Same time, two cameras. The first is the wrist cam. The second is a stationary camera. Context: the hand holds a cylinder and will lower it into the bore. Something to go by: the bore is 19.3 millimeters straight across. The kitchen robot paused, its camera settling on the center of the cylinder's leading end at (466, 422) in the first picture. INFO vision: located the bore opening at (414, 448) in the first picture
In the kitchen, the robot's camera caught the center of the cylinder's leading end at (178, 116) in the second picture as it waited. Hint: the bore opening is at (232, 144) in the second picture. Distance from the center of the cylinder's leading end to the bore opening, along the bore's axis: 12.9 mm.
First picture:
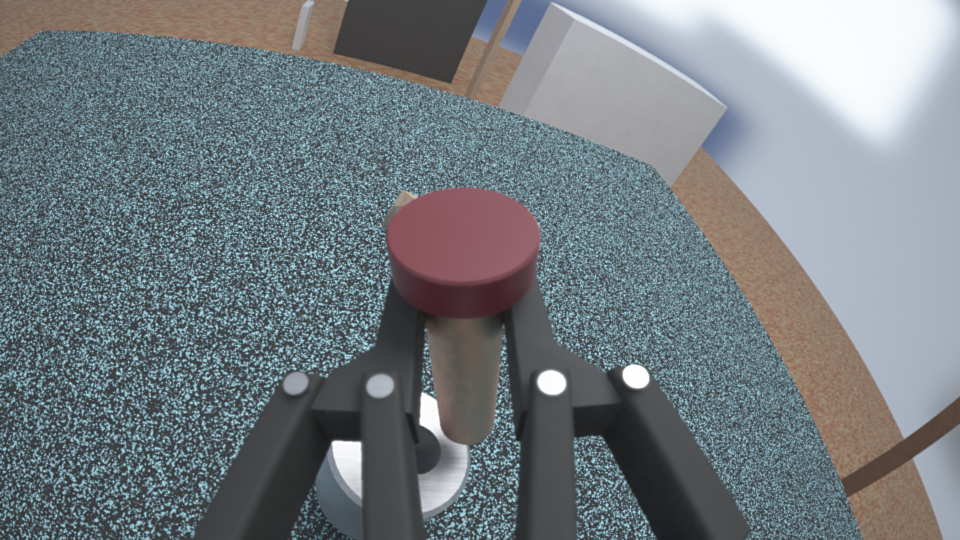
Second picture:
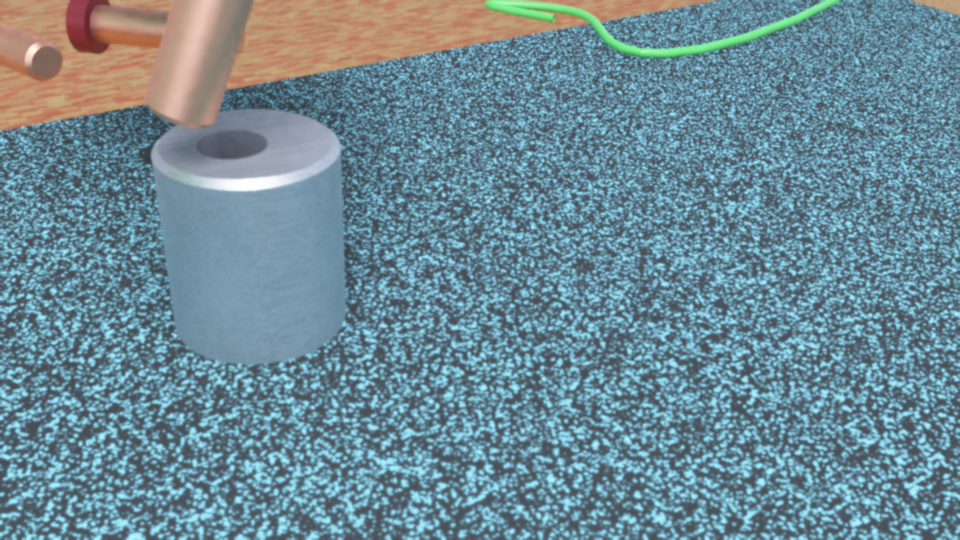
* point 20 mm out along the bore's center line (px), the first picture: (431, 425)
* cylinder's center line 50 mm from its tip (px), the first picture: (464, 331)
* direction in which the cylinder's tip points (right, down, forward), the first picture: [-0.01, 0.72, 0.69]
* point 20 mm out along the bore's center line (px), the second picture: (225, 74)
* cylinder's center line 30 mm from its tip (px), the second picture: (212, 4)
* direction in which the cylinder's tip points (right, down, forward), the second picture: [-0.38, 0.86, 0.34]
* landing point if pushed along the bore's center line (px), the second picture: (184, 162)
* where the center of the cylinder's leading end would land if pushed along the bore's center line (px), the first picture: (453, 436)
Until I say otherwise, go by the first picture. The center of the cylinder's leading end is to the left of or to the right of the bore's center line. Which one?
right
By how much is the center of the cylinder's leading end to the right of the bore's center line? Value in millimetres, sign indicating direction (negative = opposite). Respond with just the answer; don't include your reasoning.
+14.1
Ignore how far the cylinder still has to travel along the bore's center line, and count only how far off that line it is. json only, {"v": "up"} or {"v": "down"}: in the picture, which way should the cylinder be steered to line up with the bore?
{"v": "down"}
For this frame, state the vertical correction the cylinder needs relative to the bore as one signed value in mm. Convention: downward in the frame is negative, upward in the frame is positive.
-7.2 mm
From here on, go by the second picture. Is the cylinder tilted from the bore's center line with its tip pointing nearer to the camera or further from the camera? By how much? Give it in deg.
nearer, 3.6°
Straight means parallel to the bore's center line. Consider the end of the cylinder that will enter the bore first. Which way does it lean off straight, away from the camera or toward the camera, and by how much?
Toward the camera, 3.6°
